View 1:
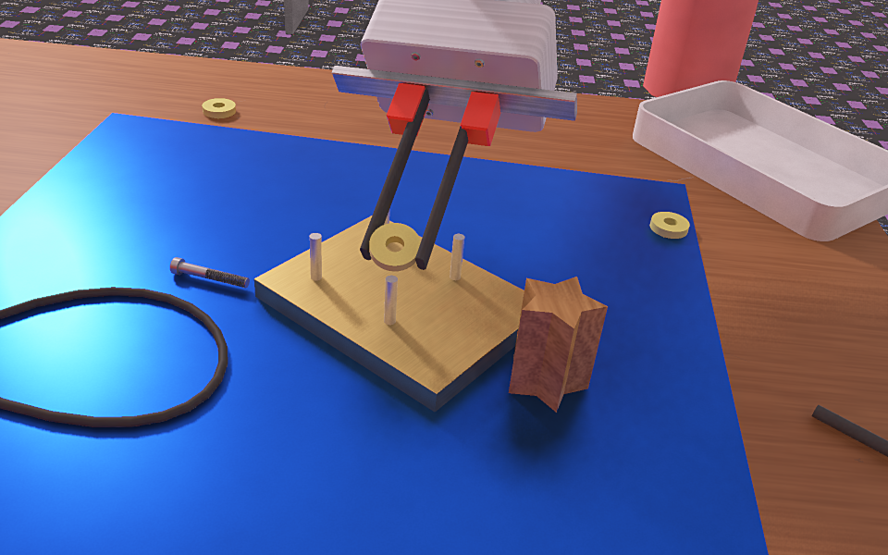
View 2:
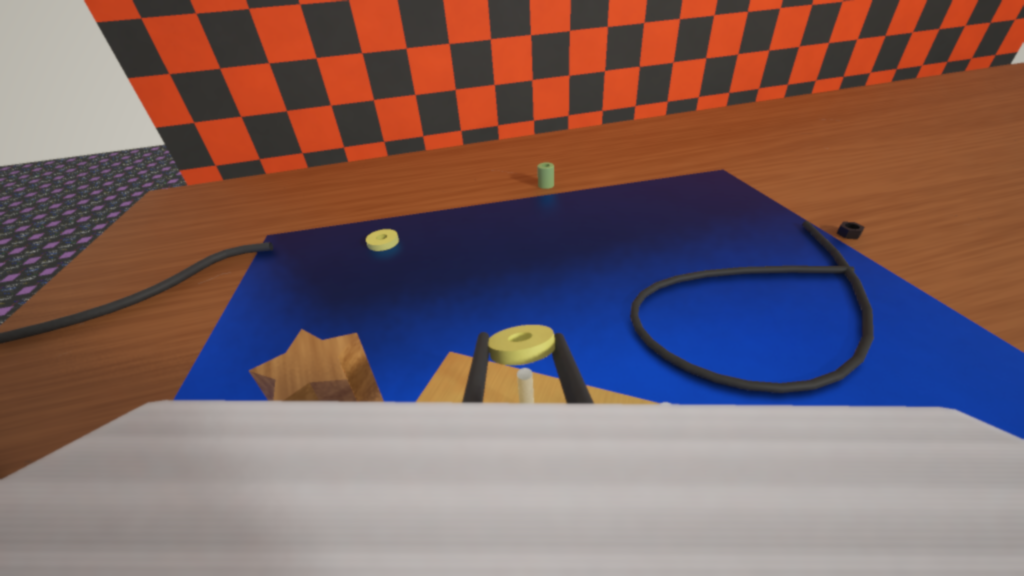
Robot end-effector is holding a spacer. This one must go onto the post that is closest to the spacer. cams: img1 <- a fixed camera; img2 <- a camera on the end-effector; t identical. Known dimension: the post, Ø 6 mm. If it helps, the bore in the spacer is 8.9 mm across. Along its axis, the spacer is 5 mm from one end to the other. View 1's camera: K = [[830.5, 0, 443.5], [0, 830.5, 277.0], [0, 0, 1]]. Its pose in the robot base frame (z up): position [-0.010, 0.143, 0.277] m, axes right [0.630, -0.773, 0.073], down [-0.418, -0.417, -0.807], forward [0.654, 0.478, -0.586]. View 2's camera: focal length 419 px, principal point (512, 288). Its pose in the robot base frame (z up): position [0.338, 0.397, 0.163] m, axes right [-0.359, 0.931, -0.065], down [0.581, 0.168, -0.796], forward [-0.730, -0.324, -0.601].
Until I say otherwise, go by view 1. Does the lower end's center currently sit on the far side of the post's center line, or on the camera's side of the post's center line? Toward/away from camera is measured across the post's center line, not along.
Far side
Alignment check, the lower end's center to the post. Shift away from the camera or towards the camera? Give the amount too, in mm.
2.4 mm towards
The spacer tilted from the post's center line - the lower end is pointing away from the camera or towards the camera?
Away
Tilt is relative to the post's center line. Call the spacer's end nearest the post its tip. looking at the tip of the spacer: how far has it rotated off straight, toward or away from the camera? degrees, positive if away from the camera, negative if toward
+23.6°
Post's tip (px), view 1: (391, 278)
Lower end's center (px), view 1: (394, 250)
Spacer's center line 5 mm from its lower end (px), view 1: (394, 244)
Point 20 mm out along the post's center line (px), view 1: (393, 244)
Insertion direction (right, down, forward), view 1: [-0.07, 0.81, 0.59]
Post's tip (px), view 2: (524, 373)
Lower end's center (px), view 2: (522, 350)
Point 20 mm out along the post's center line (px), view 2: (522, 336)
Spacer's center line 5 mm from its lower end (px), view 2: (520, 338)
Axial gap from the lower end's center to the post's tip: 15.3 mm
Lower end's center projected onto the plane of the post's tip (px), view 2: (524, 379)
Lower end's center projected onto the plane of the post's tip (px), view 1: (393, 276)
